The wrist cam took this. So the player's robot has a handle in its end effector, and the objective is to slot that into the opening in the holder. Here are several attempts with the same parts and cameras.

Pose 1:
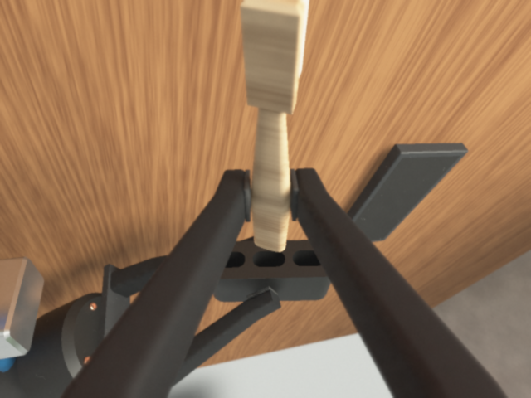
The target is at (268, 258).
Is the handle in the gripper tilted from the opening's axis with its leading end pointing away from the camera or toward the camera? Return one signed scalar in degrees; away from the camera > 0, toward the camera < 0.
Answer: 6

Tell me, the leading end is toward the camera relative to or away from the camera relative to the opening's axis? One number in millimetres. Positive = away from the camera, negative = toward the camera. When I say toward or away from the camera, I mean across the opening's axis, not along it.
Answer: -5.7

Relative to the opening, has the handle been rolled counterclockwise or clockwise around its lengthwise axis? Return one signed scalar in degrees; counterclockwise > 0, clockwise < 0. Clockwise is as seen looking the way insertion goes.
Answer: -17

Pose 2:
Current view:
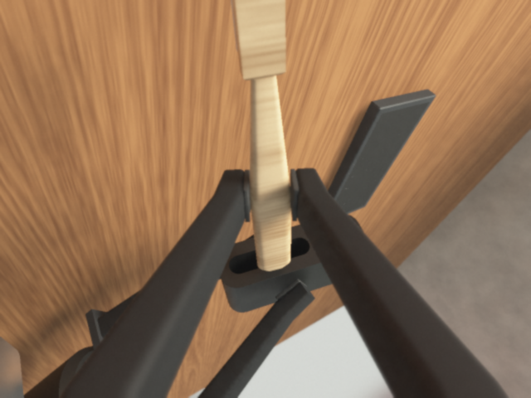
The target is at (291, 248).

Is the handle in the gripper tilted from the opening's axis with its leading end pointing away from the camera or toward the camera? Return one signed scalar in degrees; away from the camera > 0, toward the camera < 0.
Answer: -8

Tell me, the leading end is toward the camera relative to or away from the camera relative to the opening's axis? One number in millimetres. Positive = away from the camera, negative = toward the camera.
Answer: -11.5

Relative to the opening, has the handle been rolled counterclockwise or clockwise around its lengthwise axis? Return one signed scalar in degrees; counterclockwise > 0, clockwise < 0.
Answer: -3

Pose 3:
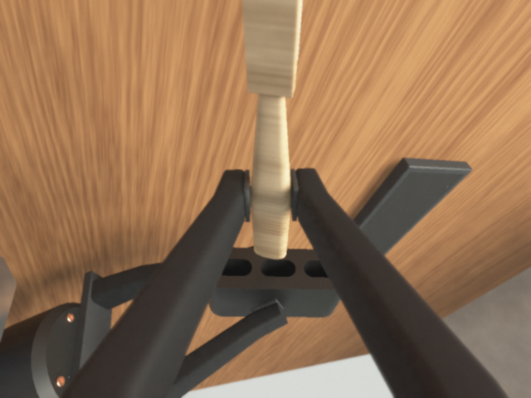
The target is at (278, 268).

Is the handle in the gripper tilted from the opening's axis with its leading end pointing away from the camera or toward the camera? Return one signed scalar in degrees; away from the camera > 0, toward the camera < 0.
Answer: 5

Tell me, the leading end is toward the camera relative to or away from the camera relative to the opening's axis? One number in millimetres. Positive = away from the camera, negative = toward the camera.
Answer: -1.1

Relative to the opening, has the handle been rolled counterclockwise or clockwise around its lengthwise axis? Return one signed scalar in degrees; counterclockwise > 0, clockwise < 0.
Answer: -14

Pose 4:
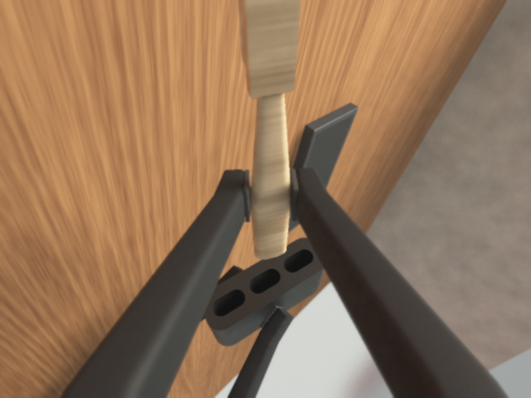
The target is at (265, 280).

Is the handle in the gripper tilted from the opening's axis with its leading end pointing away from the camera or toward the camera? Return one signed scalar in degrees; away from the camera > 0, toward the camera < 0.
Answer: 0

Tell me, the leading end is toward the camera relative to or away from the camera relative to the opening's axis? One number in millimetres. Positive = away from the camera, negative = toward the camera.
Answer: 1.6

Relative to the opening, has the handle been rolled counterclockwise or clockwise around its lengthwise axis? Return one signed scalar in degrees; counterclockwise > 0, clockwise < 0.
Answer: -17

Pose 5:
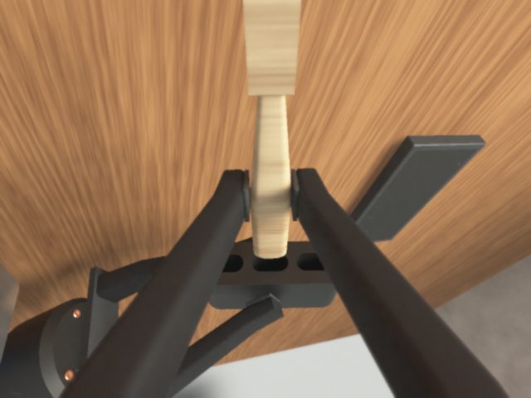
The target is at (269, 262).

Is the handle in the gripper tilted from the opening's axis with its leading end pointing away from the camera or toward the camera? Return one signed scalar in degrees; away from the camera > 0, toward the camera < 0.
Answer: 0

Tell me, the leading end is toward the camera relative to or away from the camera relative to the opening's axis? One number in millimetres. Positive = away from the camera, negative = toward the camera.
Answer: 0.0

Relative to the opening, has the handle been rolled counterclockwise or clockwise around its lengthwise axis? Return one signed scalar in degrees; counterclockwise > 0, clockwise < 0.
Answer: 0

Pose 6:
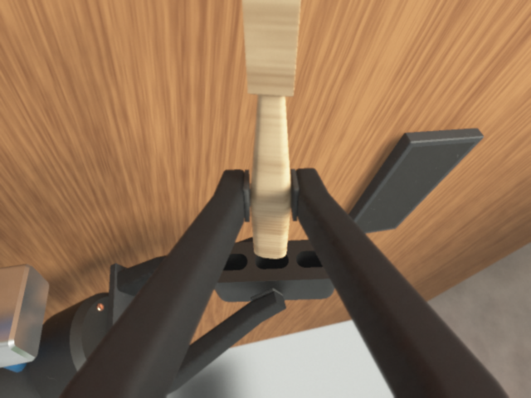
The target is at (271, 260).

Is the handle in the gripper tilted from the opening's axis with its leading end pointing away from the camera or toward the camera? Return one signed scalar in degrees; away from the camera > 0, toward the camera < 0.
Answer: -3

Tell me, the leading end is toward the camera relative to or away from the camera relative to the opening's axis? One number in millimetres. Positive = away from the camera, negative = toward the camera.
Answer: -5.9

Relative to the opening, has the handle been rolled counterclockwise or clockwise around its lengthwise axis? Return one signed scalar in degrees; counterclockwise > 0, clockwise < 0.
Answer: -7

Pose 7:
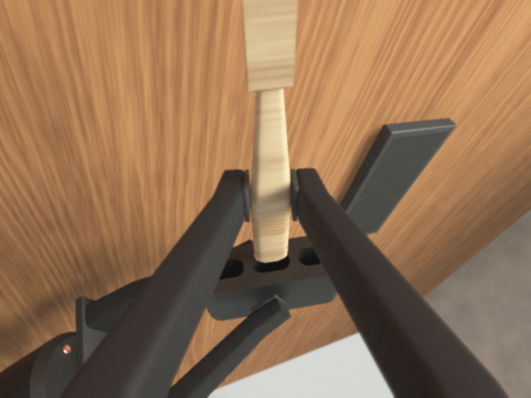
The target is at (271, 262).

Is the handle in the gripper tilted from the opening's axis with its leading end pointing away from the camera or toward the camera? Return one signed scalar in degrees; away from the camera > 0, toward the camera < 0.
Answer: 0

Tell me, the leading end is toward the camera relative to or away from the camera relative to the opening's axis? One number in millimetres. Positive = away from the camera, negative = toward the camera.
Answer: -0.1

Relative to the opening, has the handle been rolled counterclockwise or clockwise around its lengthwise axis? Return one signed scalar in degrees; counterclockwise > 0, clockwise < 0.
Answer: 0

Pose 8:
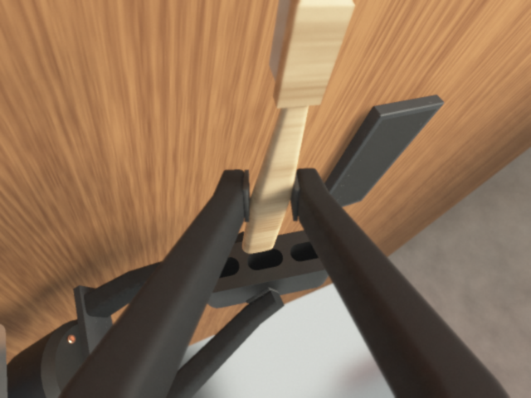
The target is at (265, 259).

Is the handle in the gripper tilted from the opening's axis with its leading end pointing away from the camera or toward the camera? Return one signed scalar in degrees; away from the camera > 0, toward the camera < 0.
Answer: -3

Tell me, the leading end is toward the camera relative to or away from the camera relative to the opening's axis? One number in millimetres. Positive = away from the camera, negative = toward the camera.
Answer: 2.0

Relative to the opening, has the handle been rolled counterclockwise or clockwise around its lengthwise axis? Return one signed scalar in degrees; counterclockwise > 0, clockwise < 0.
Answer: 2
